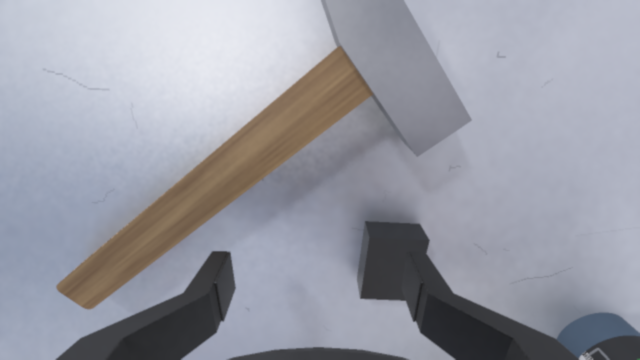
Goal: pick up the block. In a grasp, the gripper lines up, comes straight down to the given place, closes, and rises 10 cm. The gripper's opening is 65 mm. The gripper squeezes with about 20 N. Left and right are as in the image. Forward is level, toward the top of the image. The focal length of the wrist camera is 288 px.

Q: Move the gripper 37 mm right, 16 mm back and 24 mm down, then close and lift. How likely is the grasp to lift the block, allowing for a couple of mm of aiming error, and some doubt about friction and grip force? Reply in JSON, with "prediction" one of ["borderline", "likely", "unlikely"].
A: {"prediction": "borderline"}
